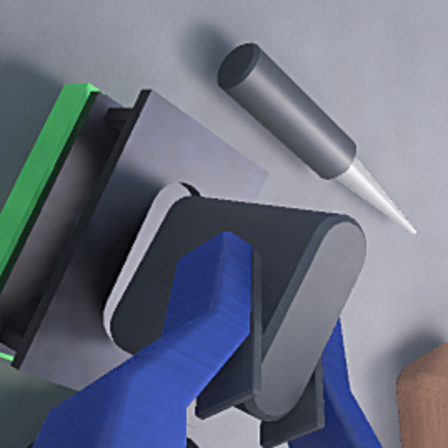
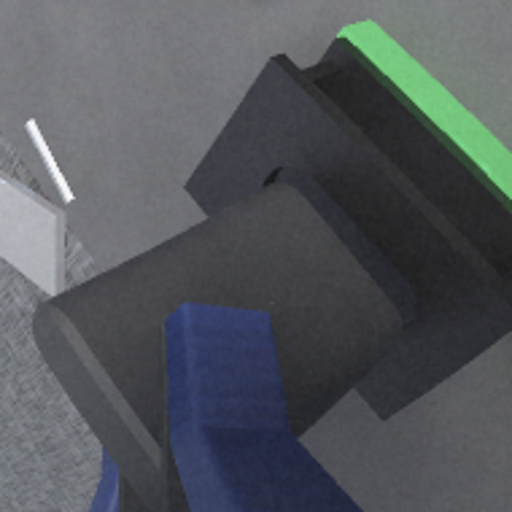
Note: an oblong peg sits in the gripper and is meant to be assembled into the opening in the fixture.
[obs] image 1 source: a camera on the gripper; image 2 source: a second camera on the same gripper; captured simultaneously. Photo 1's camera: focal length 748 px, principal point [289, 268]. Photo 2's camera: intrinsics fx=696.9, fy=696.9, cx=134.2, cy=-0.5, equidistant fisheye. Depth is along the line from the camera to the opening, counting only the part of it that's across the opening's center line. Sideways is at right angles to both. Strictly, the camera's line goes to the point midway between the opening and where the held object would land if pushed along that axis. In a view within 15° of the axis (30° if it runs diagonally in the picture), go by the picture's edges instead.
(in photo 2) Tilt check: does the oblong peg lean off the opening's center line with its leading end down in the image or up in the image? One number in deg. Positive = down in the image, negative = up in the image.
-1
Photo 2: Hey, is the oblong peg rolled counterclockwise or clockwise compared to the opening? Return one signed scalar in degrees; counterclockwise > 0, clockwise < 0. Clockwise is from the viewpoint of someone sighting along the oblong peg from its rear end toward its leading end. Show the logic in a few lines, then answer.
Across its leading end, its midline runs from [272, 192] to [391, 337]
Matched to the opening, that would run from [269, 196] to [395, 334]
So it's rolled about 4° clockwise
=> -4
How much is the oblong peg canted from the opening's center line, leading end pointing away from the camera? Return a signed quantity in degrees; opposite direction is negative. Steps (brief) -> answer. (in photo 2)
Leading end at [331, 264]
30 mm back along its center line: [204, 357]
If it were straight, that would be at [210, 347]
The difference has a component of 10.8 px farther from the camera
At about 4.6 px/mm, that's 10.8 / 4.6 = 2.3 mm
Its rear end leans asin(2.3 / 30) = 4° that way, so its leading end points closer to the camera
=> -4
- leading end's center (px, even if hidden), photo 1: [162, 272]
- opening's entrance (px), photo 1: [156, 263]
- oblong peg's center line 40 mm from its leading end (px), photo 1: [282, 308]
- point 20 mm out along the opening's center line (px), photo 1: [215, 280]
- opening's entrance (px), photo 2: [335, 251]
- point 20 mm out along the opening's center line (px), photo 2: [263, 301]
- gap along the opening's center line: 3.1 mm
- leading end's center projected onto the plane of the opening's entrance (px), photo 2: [341, 257]
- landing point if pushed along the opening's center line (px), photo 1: [153, 270]
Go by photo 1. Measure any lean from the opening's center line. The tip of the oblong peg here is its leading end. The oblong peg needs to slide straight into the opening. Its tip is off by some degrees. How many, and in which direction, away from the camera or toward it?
5 degrees, away from the camera.
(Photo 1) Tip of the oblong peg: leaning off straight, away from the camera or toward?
Away
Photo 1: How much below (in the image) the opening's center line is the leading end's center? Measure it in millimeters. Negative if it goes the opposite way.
1.4
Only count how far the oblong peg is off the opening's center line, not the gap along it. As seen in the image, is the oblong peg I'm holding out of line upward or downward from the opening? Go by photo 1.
downward
